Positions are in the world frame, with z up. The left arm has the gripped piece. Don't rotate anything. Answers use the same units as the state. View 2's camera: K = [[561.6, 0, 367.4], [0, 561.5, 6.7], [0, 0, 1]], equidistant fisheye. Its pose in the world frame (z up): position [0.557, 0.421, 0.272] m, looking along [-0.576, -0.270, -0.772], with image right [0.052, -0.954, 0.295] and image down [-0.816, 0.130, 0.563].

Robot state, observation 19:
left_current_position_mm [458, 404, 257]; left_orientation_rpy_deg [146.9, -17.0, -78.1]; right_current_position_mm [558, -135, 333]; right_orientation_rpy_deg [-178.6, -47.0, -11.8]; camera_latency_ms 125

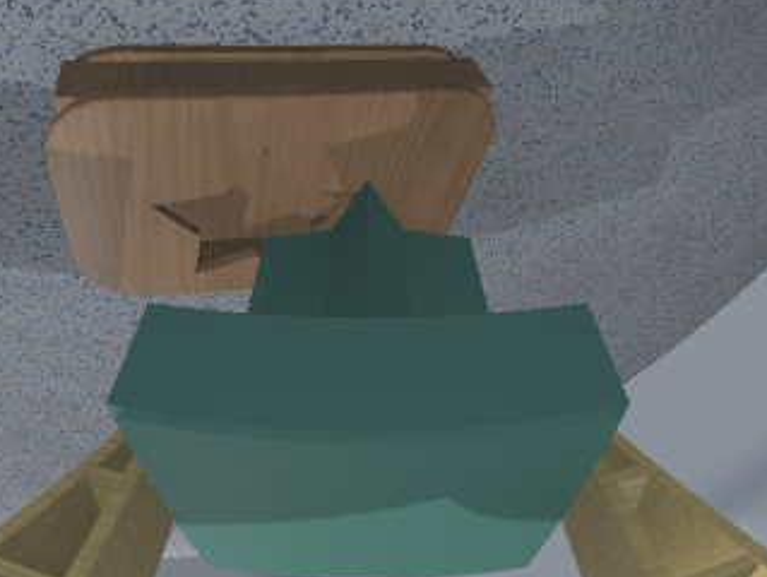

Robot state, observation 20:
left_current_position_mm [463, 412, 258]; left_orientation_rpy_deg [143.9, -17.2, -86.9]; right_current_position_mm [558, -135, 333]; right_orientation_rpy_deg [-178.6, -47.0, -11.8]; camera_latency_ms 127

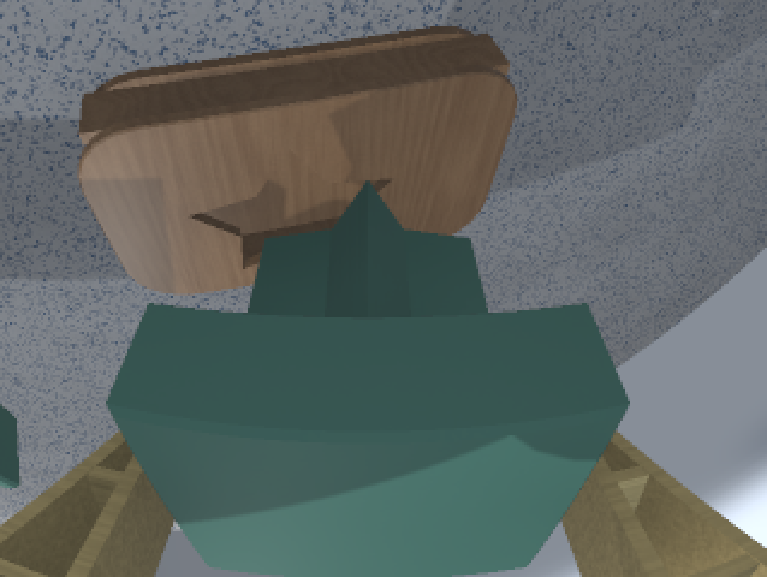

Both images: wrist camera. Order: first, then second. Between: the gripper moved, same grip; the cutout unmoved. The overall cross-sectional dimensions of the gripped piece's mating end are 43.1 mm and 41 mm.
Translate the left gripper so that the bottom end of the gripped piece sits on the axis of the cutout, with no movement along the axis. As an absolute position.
[470, 425, 258]

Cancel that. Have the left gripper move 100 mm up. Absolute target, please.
[463, 412, 358]

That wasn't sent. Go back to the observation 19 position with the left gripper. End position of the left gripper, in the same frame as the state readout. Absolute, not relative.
[458, 404, 257]
